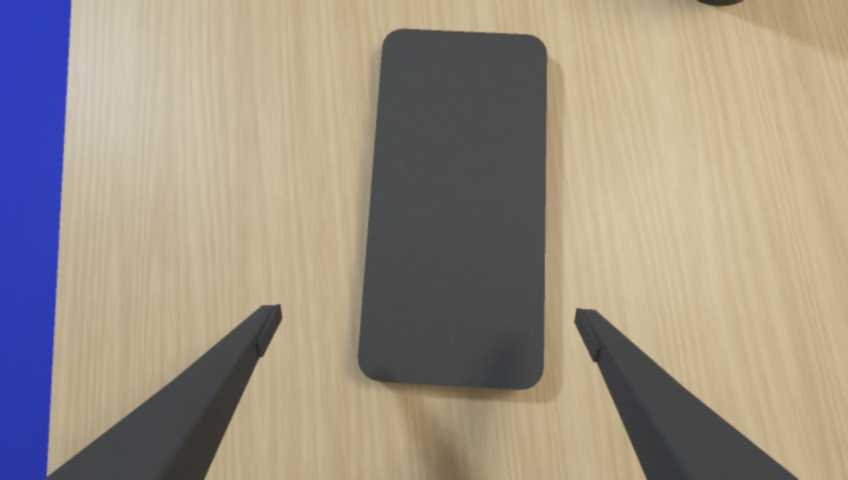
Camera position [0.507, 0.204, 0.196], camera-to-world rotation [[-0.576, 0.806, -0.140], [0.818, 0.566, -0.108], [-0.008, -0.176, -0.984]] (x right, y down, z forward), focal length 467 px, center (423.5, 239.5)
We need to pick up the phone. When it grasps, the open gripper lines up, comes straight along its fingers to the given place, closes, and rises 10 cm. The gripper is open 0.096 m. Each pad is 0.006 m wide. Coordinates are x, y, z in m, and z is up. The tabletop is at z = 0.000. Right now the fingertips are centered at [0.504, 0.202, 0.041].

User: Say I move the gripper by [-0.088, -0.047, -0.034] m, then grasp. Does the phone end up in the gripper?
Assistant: Yes.

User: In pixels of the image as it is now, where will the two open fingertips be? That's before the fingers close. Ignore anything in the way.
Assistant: [347, 84] and [566, 86]

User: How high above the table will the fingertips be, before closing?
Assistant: 0.007 m
